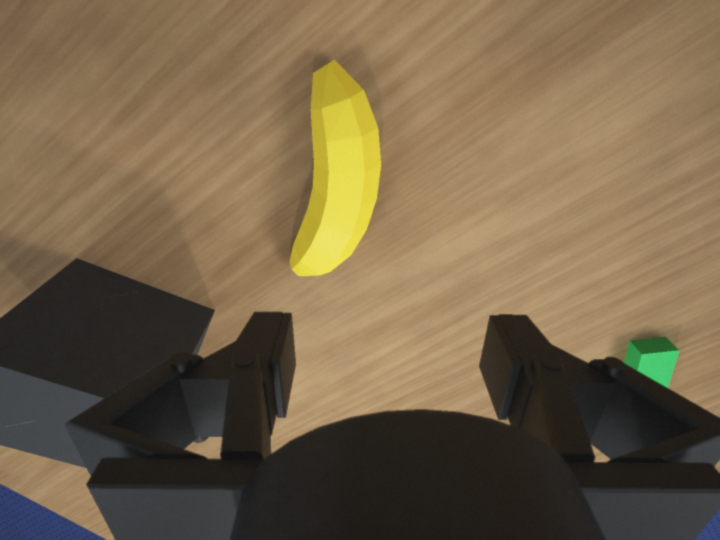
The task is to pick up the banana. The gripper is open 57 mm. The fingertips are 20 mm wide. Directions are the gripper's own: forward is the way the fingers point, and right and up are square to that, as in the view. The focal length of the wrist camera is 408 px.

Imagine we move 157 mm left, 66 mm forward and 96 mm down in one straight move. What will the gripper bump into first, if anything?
The box

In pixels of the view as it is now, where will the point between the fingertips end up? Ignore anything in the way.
(91, 395)

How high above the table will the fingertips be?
53 mm

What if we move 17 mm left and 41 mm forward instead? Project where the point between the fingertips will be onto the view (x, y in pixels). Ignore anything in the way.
(339, 271)

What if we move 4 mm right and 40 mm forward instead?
(391, 273)
